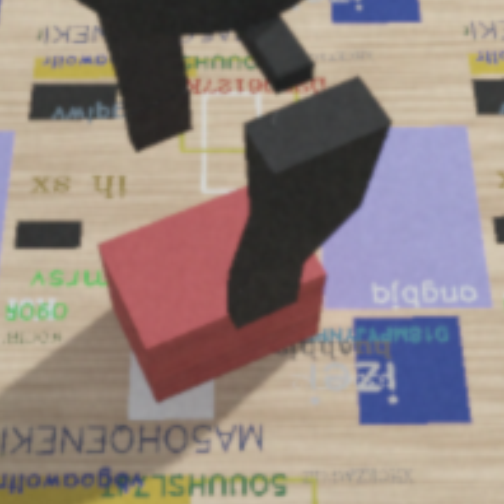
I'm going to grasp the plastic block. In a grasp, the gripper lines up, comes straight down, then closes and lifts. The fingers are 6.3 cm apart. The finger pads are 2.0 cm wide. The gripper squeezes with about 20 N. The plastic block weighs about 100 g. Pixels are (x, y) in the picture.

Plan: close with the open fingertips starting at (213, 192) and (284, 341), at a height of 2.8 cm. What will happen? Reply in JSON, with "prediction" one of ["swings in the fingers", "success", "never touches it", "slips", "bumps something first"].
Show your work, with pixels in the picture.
Way in: clear.
The fingers overlap it by 1.7 cm from their tips.
Width at the pads: 4.1 cm
Once gripped, the pads press on it head-on.
Weight: about 100 g
Center of mass: (212, 291), 1.3 cm horizontally from the middle of where it's gripped
The pads can hold that.
Answer: {"prediction": "success"}
